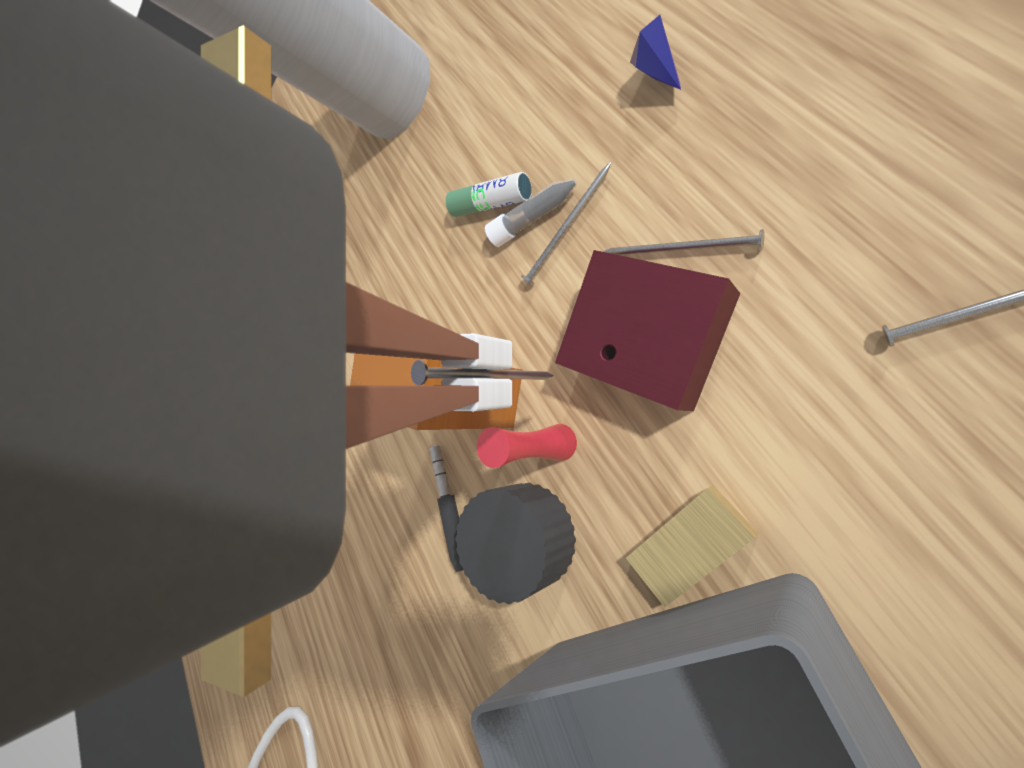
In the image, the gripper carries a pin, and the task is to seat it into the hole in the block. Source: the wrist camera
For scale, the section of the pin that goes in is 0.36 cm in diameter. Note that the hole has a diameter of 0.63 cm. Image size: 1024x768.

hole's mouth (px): (608, 352)
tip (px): (553, 375)
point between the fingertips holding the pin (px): (495, 374)
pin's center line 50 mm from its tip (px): (462, 373)
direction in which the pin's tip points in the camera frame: [0.68, 0.00, 0.73]
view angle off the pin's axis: 38°
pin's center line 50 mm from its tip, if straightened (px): (478, 363)
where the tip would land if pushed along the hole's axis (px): (566, 377)
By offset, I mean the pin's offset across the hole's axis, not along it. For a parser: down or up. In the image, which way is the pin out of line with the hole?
down
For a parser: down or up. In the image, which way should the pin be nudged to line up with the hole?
up
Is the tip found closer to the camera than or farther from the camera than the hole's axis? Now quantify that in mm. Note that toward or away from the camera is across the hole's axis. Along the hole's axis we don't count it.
farther, 16.5 mm
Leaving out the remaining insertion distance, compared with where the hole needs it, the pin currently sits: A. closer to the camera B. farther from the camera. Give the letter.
B
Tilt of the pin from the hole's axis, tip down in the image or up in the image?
up
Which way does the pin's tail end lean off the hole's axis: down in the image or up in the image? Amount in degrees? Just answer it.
down, 5°
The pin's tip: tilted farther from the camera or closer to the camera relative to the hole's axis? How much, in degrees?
closer, 7°
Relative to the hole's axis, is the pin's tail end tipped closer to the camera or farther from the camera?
farther
